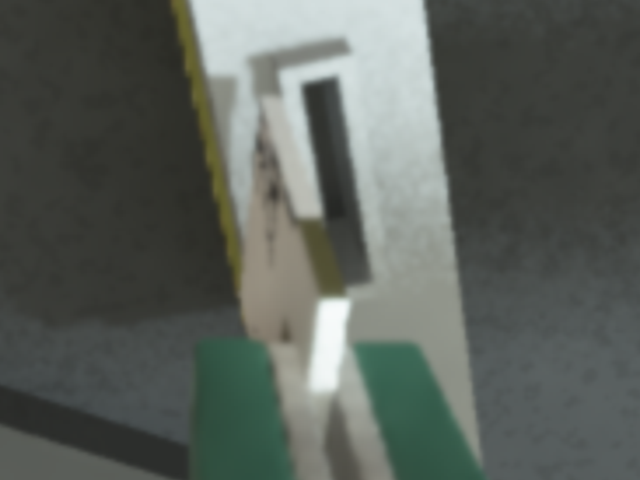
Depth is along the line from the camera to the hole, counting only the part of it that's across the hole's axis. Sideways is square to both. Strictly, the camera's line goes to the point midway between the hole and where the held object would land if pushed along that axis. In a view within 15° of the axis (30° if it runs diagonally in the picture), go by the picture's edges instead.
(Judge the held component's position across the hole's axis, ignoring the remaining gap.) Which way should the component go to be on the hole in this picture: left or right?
right
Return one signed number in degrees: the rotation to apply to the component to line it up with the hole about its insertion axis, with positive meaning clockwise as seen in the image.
-15
